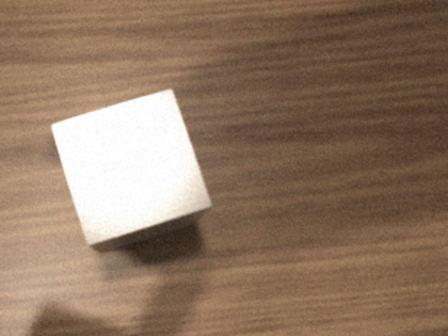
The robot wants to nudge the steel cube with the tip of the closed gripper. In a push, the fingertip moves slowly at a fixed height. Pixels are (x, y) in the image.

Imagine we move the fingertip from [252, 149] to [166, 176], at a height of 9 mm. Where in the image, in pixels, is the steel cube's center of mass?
[132, 179]

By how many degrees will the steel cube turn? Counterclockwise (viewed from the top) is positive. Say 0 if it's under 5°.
0
